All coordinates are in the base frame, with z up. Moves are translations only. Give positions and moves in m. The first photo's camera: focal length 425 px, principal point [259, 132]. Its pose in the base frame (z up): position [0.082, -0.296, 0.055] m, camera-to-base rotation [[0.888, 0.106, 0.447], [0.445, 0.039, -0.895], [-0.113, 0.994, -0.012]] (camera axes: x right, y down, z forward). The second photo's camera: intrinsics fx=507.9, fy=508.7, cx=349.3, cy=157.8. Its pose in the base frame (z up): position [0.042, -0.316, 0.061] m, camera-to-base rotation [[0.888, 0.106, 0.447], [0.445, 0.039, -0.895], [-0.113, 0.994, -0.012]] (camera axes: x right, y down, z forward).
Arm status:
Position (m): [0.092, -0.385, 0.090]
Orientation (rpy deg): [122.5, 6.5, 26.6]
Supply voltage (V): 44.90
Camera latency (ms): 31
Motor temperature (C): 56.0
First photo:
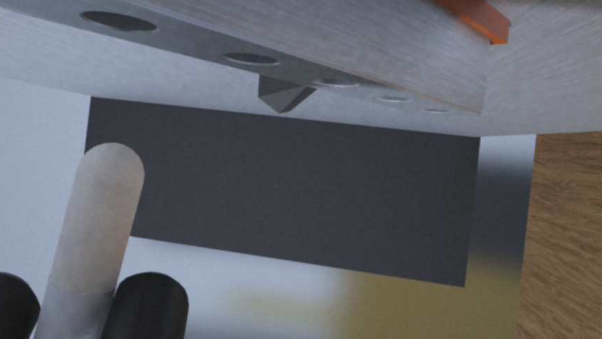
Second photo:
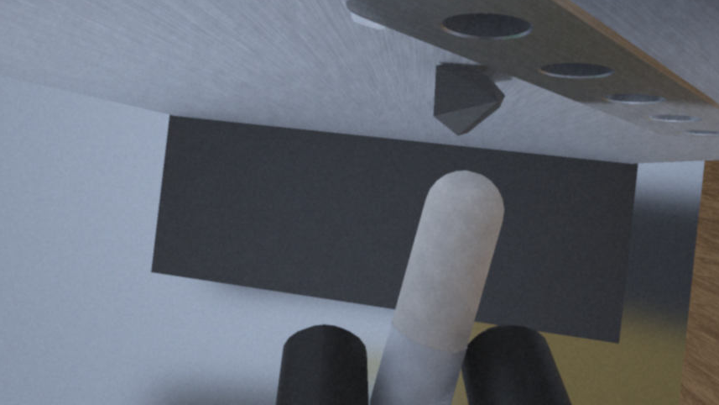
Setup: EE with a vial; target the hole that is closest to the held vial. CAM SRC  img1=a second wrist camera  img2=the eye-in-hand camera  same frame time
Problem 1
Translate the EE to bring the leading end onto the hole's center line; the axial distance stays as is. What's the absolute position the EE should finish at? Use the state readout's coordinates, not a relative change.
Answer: [0.090, -0.383, 0.090]
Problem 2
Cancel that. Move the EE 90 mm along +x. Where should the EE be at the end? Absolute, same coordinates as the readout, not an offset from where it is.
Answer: [0.182, -0.385, 0.090]
